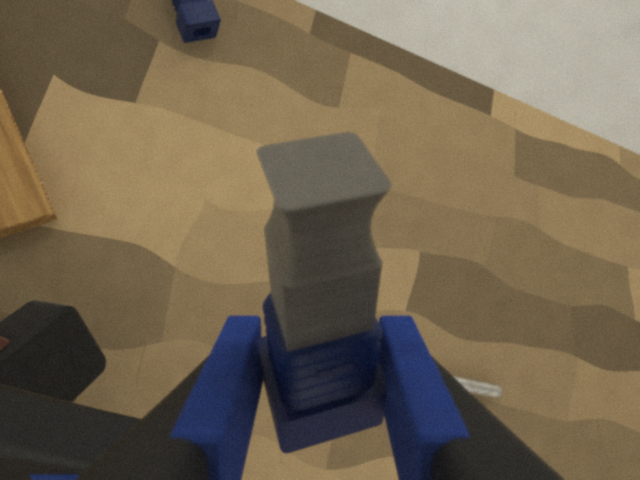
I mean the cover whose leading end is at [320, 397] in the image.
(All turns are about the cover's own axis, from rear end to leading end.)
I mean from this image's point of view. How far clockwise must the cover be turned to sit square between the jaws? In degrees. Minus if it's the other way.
17
